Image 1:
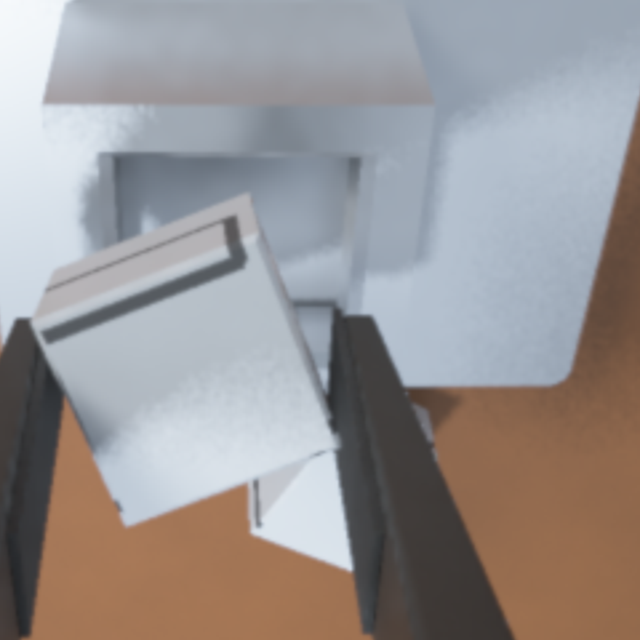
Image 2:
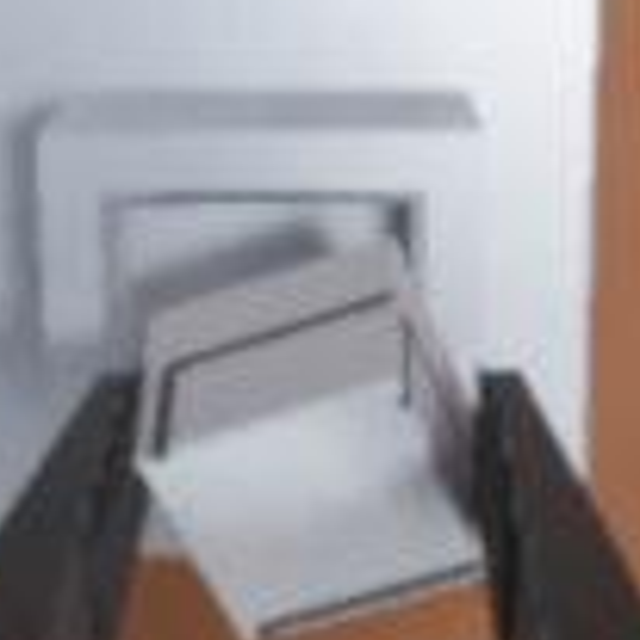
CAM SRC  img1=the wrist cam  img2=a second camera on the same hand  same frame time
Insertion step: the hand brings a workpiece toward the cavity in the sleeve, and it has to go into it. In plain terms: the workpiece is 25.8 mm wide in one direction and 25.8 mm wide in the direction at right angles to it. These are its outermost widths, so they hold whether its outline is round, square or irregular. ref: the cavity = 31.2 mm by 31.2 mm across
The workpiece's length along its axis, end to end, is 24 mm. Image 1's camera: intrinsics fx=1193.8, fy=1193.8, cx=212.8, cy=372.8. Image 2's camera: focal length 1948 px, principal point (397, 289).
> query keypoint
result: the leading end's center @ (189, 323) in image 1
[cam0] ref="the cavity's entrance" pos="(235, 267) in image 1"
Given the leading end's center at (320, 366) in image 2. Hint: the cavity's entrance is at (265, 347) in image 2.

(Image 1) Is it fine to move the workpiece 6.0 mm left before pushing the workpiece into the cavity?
Not yet. That move goes the wrong way. Tilt the workpiece's rear end 20.7° away from the camera, pivoting on its leading end. Roll it 21.6° clockwise, as seen from its rear end. Shift the workpiece 6.0 mm right. Then slide it straight in.
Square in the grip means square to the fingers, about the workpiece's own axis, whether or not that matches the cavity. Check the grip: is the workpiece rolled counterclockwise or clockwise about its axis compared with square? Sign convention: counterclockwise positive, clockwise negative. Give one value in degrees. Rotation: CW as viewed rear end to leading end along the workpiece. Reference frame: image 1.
+21.5
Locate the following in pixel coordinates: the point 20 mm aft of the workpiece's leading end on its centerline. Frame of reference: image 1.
(189, 375)
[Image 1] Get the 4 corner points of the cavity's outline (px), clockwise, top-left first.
(111, 164), (363, 164), (344, 359), (122, 359)
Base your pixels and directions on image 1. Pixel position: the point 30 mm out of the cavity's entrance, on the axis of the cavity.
(241, 418)
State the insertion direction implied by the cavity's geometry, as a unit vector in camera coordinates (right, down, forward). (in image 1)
[-0.01, -0.64, 0.77]
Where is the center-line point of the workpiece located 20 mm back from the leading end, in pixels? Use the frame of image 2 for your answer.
(317, 494)
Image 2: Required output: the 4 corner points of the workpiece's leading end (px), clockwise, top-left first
(161, 313), (388, 239), (472, 417), (257, 483)
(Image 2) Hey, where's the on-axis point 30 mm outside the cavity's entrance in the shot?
(255, 436)
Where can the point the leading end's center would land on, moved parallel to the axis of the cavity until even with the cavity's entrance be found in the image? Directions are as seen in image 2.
(320, 337)
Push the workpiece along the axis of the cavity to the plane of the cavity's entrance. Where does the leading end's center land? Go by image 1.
(190, 274)
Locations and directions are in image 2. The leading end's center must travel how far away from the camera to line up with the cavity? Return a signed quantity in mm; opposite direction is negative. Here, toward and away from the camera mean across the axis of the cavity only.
+1.5
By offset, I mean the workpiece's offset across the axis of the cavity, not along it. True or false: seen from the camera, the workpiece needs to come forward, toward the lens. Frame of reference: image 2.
False
